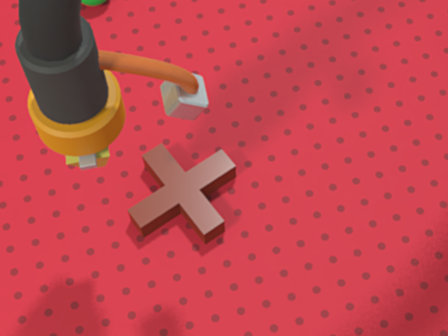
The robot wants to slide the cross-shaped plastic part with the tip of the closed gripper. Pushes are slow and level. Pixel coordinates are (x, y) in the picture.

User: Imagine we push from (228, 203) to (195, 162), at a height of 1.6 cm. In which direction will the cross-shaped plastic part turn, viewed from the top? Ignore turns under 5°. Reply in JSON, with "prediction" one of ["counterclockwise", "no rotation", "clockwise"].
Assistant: {"prediction": "counterclockwise"}
